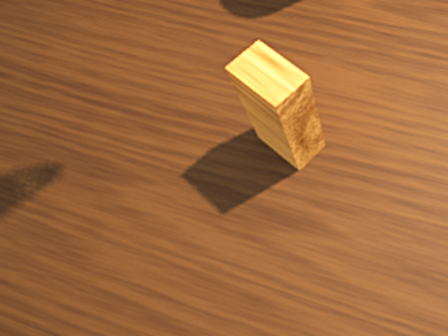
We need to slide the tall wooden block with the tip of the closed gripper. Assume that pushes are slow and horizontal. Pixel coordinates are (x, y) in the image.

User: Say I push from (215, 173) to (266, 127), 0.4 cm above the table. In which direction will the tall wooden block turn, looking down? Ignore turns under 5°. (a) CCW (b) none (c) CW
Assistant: c
